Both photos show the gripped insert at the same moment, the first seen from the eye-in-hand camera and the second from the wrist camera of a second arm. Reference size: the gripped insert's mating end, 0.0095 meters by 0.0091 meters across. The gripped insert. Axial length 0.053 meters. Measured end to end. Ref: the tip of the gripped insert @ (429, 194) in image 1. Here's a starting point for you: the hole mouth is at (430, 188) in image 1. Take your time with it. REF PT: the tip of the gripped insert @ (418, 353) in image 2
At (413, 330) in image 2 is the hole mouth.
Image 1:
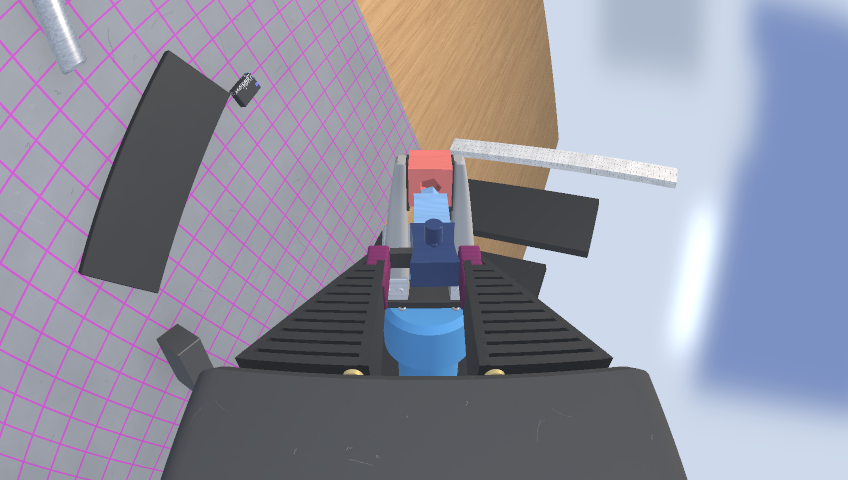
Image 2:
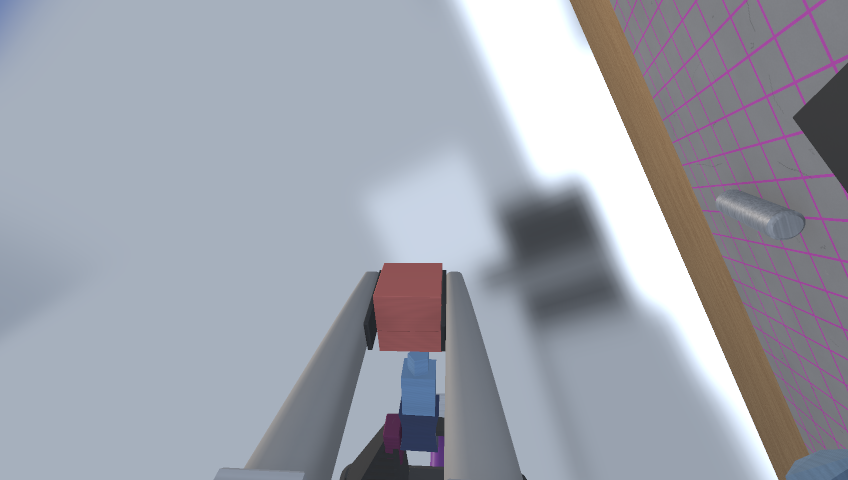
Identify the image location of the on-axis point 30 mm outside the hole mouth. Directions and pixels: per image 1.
(431, 220)

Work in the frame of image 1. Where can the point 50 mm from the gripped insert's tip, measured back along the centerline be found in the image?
(434, 268)

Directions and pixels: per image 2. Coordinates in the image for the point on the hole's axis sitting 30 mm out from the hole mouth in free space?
(417, 385)

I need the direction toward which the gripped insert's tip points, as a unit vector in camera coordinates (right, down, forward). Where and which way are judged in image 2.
[0.00, -0.92, -0.40]

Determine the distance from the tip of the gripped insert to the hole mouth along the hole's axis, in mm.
19 mm

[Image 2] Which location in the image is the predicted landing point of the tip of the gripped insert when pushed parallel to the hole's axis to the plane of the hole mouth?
(416, 318)

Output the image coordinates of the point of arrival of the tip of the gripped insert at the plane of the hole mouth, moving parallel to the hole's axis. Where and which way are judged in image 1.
(429, 175)

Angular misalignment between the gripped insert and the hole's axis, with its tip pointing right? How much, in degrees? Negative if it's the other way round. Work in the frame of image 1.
-1.5

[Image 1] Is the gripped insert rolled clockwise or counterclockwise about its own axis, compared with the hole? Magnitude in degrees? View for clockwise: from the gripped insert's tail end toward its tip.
0.0 deg

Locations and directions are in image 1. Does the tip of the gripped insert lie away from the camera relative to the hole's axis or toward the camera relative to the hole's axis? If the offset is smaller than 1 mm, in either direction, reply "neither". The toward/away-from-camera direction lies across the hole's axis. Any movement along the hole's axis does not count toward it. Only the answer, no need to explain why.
Toward

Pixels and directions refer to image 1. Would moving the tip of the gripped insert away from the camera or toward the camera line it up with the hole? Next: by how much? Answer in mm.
Away, 7 mm

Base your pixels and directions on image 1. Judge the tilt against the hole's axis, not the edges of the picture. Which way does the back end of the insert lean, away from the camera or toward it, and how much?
Away from the camera, 3.5 degrees.

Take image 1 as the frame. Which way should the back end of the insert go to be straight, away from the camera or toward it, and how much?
Toward the camera, 3.5 degrees.

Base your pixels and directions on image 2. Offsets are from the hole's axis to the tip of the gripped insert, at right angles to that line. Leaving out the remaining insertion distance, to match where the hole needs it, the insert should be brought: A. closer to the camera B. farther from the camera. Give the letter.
A
